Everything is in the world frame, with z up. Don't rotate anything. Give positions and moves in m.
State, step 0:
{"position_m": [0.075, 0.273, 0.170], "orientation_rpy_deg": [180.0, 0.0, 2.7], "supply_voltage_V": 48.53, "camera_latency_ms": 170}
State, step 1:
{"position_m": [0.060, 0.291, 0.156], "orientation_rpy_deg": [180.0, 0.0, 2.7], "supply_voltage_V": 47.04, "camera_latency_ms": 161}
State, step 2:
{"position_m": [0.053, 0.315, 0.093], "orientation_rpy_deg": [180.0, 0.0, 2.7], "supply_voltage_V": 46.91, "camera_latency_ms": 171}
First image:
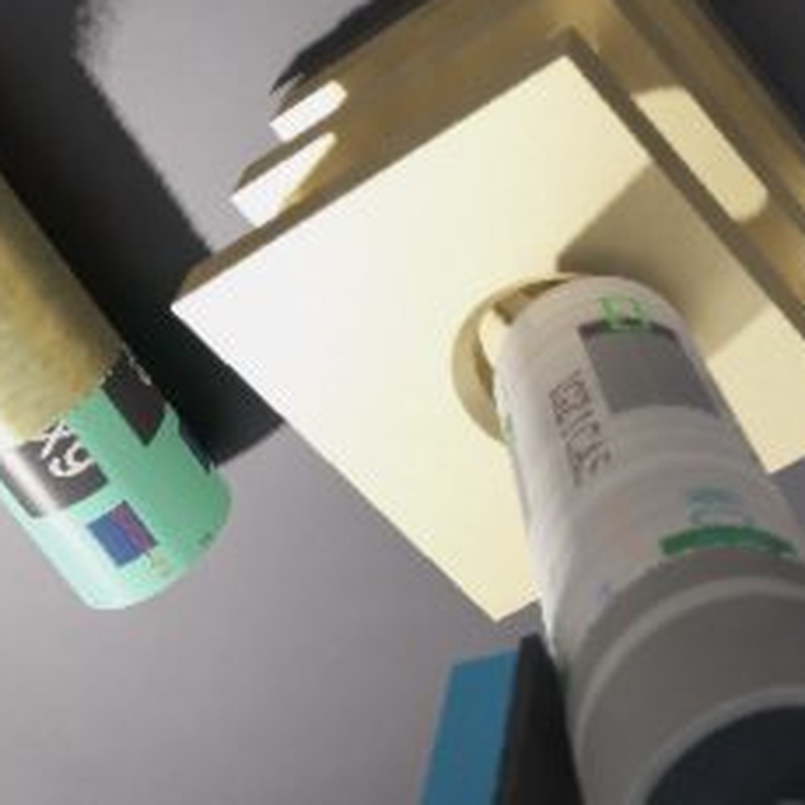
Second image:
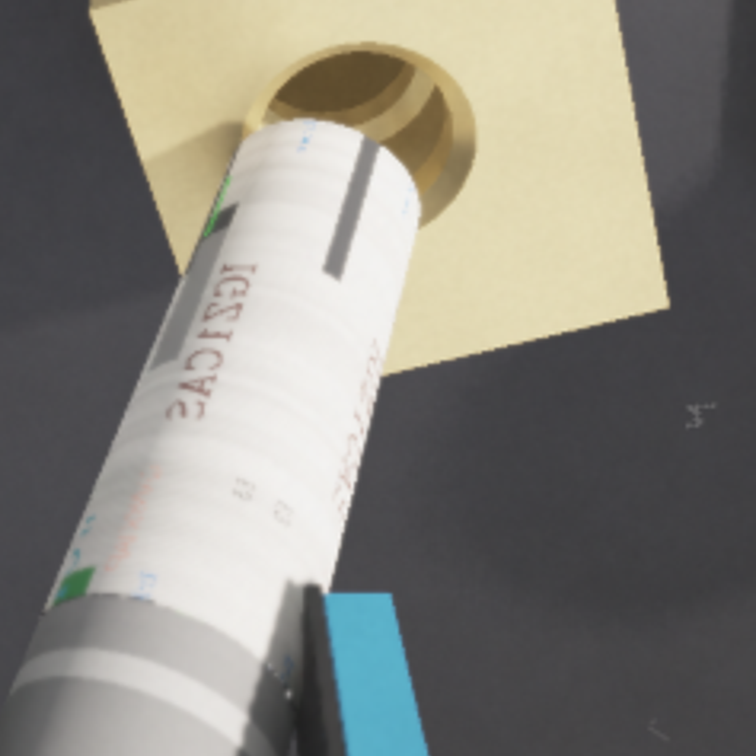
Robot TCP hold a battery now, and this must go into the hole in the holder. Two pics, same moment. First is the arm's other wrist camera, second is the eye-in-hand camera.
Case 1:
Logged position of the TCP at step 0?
[0.075, 0.273, 0.170]
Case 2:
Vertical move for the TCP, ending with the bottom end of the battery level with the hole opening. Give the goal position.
[0.053, 0.315, 0.089]
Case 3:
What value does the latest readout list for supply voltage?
46.91 V
